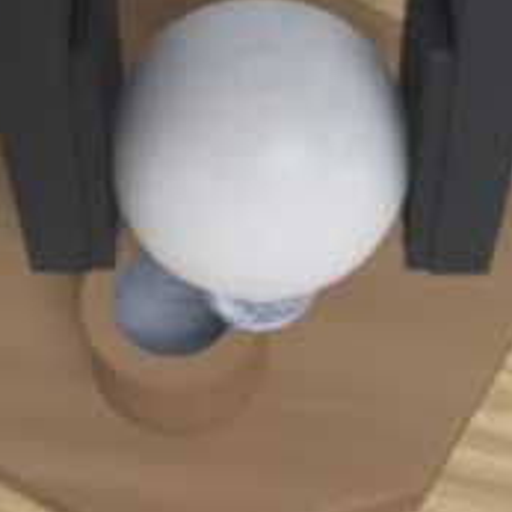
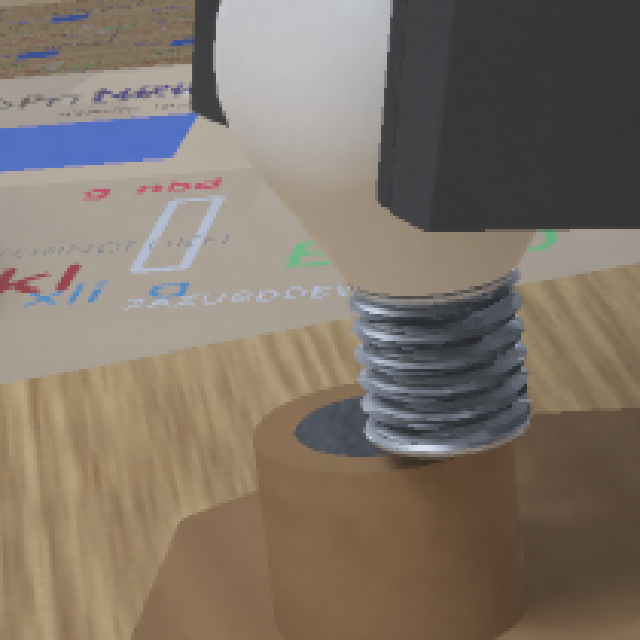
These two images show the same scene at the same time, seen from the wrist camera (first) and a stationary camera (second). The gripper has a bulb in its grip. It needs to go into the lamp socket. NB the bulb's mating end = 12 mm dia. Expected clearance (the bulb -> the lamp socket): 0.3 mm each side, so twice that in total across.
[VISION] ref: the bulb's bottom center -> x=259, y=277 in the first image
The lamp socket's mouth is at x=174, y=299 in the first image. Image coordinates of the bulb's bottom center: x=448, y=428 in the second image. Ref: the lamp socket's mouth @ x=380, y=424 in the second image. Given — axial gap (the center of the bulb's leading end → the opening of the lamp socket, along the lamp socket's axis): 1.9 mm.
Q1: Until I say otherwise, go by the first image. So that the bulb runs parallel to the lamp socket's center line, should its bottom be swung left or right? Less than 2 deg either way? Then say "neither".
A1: neither

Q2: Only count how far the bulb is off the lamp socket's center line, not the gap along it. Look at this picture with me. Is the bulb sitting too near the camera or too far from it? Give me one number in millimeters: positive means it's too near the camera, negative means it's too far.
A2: -1.1 mm

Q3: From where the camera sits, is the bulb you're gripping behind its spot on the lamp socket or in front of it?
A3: Behind
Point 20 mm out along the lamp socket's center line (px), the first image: x=165, y=211
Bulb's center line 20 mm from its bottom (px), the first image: x=260, y=187
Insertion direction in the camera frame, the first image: [-0.01, 0.40, 0.91]
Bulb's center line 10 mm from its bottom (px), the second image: x=434, y=294
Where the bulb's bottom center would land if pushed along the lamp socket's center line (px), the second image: x=451, y=454
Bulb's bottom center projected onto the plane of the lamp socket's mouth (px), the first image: x=259, y=285
